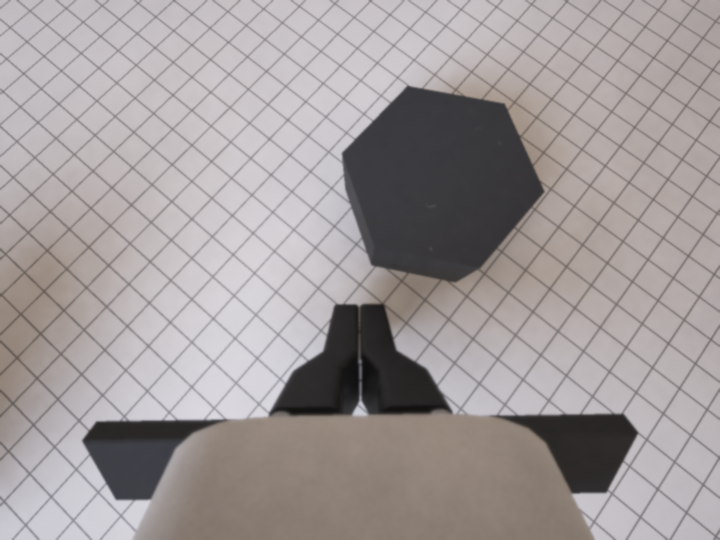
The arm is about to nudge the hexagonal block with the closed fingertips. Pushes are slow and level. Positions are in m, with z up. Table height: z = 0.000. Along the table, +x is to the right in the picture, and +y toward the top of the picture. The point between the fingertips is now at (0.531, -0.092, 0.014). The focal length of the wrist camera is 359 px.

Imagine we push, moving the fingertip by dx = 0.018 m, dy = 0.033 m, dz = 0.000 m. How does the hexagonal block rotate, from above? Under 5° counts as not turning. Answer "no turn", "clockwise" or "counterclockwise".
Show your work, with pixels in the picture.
The push goes from (359, 330) to (405, 241).
In the picture, it goes mostly up.
The center of mass is at (433, 190).
The push's line passes through the center of mass.
Pushing up, through the center of mass, slides it with almost no turn.
Answer: no turn
